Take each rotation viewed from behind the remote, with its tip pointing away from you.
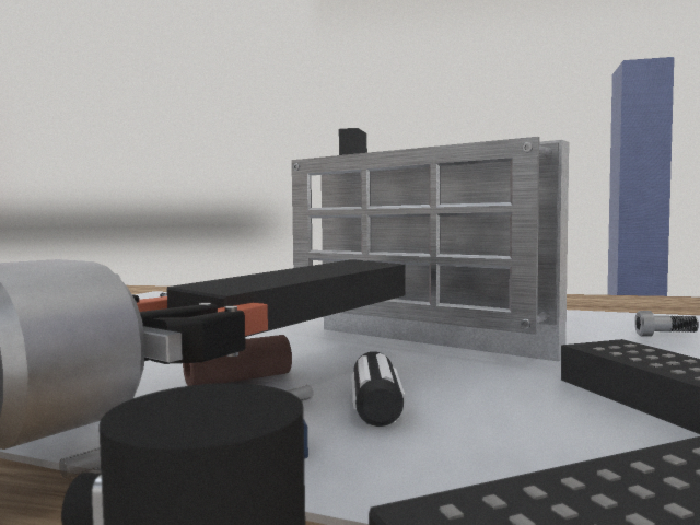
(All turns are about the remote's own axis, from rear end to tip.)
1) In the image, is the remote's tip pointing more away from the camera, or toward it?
Away

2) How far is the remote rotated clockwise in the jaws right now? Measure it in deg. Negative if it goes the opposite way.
2

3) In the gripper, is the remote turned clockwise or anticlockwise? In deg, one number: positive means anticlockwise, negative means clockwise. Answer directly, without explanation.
-2
